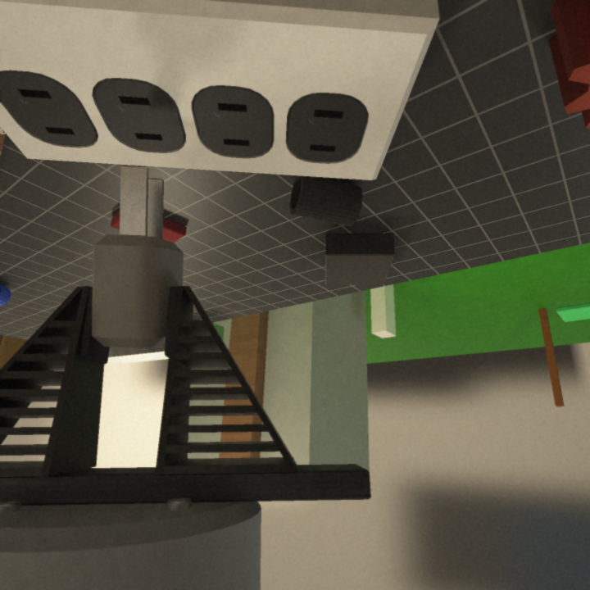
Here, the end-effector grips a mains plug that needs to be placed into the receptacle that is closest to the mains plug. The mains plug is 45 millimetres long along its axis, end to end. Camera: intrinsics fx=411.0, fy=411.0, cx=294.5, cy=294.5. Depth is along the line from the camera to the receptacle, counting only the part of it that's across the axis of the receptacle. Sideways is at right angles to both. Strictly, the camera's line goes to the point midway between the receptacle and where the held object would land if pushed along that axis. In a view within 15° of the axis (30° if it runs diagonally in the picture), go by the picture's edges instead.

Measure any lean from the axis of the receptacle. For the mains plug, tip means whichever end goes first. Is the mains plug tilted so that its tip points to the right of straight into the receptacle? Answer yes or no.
no
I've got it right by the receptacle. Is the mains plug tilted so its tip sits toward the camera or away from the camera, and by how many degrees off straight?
Tip toward the camera, 20°
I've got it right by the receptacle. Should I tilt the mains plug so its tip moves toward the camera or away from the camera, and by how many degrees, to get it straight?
Tip away from the camera, 20°
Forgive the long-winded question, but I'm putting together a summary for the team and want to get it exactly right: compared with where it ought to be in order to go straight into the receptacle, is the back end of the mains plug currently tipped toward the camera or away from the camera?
Away
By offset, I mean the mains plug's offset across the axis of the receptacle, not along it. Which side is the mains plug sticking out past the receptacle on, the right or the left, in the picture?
right
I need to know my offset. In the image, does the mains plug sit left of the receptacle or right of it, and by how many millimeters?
Right of it, 2.9 mm
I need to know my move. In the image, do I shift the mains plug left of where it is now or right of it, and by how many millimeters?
Left of it, 2.9 mm
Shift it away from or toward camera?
Toward
